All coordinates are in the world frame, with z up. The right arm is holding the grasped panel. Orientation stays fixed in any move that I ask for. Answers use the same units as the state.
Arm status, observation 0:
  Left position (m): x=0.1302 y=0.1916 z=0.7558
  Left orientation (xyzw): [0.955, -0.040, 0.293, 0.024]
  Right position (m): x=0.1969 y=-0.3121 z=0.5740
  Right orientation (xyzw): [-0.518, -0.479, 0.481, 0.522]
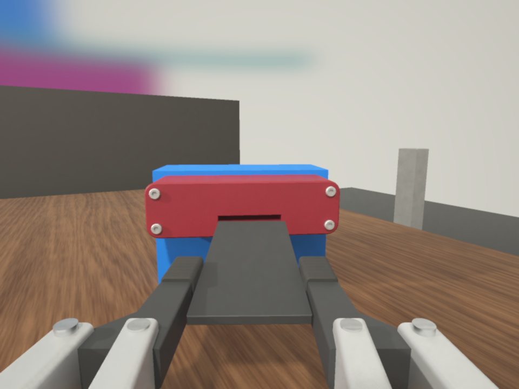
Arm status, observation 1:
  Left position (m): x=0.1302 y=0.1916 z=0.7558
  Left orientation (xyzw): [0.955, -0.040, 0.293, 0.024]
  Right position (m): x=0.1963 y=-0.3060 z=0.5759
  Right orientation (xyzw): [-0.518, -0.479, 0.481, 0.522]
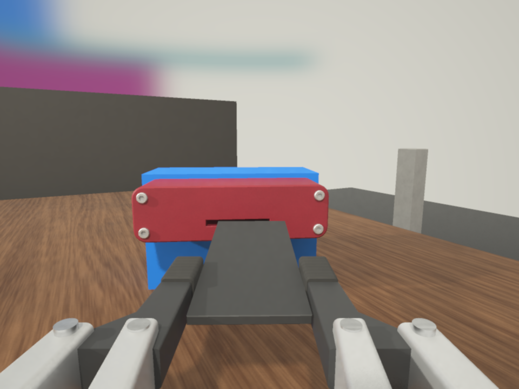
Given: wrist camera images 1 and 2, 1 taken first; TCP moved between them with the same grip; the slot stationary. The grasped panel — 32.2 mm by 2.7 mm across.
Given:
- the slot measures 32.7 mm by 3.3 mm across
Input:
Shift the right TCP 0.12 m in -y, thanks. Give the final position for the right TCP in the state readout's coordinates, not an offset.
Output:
x=0.1963 y=-0.4260 z=0.5759
